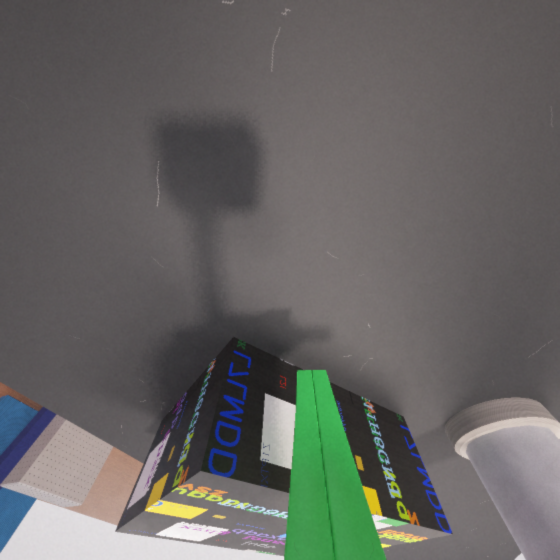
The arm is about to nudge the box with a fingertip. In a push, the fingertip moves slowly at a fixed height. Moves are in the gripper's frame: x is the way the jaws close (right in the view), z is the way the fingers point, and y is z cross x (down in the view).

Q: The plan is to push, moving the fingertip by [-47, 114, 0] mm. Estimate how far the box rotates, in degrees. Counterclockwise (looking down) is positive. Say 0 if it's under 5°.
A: 21

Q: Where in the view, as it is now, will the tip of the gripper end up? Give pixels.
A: [240, 469]

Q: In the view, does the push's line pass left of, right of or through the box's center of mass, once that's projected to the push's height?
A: Left of it

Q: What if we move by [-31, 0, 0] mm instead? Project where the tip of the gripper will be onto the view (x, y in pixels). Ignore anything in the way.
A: [244, 376]

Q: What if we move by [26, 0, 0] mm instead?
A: [368, 375]

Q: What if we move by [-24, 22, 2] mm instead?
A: [262, 398]

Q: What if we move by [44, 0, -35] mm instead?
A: [456, 473]
